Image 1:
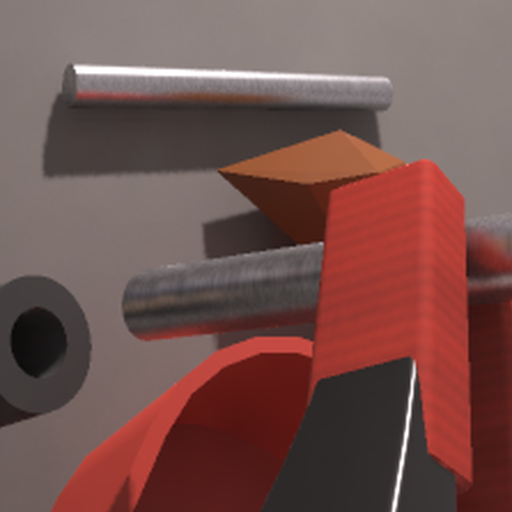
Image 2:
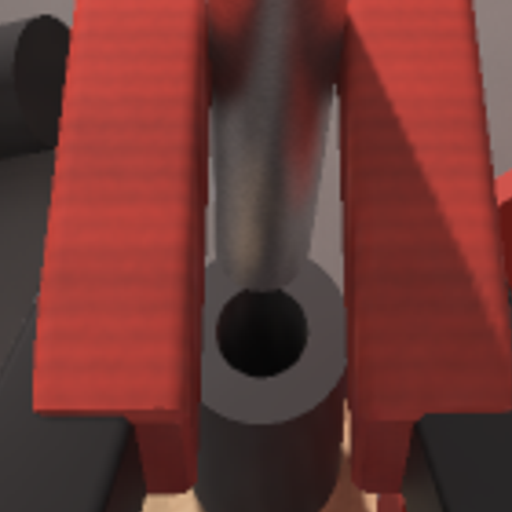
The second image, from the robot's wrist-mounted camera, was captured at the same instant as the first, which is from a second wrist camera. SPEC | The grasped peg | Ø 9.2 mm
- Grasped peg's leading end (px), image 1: x=148, y=304
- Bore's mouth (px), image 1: x=39, y=342
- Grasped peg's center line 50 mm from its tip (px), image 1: x=494, y=259
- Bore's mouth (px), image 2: x=261, y=330
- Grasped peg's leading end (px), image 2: x=262, y=241
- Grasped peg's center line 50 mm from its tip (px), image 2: x=277, y=9
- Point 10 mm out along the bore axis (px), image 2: x=261, y=286
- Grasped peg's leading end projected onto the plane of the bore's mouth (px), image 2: x=263, y=329
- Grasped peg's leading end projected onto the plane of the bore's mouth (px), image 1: x=41, y=342

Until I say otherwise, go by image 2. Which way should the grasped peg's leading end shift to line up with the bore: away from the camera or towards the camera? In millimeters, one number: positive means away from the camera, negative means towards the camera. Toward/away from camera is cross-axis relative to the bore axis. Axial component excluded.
-0.1

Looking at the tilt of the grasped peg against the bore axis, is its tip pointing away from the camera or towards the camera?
Away

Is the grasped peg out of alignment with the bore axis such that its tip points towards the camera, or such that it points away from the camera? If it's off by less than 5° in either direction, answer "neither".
Away
